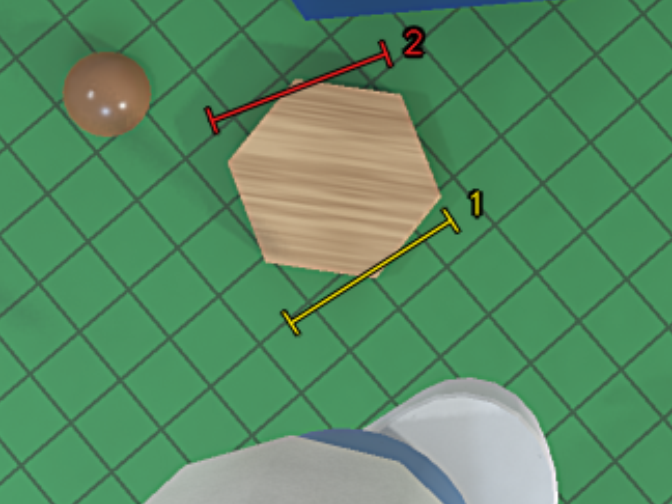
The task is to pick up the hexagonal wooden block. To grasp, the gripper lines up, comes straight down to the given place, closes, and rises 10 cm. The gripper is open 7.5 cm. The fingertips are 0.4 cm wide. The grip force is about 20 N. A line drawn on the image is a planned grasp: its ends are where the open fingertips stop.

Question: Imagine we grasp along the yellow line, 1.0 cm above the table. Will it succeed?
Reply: No.
